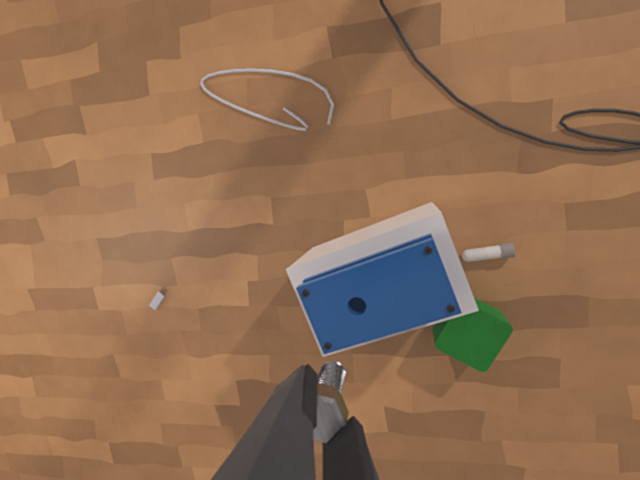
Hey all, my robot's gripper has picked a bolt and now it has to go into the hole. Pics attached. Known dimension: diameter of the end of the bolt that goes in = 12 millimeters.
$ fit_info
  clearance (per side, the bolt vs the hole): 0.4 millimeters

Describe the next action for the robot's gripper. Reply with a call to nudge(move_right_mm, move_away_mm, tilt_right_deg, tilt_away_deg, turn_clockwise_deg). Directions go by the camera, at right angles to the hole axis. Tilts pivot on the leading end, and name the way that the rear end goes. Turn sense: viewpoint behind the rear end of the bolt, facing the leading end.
nudge(0.1, -0.2, 0, 0, 0)
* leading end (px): [333, 372]
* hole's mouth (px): [356, 306]
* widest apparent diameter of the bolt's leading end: 26 px
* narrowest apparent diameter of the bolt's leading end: 23 px
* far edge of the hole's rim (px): [353, 314]
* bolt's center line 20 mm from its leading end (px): [324, 397]
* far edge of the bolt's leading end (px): [329, 383]
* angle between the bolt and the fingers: 16 degrees
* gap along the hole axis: 88 mm
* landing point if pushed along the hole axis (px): [356, 306]
